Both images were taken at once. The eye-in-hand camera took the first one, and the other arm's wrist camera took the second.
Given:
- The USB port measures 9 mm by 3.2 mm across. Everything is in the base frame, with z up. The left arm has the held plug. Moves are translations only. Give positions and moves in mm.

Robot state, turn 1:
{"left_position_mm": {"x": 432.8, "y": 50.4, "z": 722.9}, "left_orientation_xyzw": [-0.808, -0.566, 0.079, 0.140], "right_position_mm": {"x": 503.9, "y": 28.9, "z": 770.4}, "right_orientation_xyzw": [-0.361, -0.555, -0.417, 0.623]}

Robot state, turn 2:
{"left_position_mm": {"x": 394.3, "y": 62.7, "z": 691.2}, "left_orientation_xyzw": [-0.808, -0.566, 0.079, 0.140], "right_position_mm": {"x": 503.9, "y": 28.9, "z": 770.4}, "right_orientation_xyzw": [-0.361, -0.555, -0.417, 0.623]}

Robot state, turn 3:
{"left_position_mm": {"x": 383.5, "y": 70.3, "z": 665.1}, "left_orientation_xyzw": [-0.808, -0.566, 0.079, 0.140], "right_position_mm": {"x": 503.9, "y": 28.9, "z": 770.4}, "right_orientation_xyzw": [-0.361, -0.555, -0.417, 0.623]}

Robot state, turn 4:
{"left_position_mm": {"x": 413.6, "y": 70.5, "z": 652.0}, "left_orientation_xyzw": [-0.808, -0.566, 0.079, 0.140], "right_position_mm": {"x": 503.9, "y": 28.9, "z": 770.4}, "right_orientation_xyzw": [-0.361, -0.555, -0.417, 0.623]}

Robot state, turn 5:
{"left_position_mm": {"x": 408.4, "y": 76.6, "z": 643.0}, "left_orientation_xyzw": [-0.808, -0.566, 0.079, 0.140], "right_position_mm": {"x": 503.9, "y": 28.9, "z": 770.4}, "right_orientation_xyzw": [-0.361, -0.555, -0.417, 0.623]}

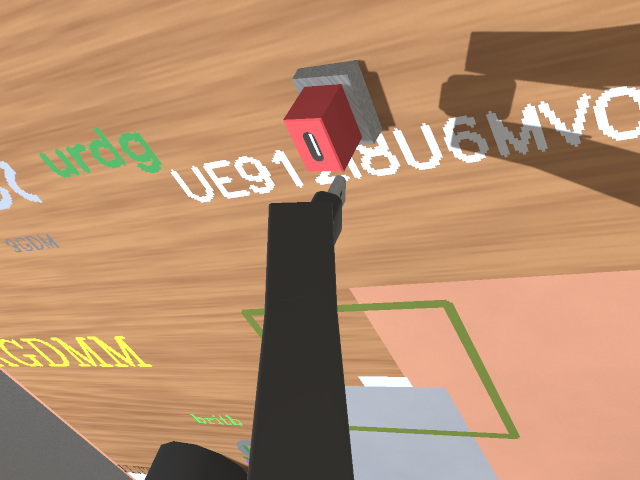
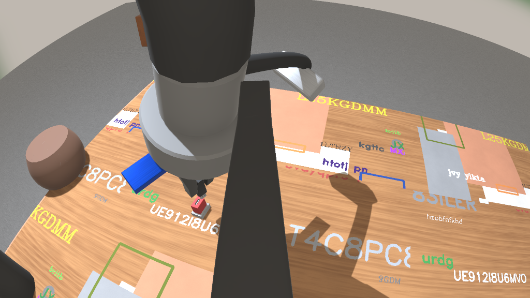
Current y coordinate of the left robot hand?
76.6
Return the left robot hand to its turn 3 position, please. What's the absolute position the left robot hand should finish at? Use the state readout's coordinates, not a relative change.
{"x": 383.5, "y": 70.3, "z": 665.1}
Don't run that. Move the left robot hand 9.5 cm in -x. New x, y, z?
{"x": 313.4, "y": 76.6, "z": 643.0}
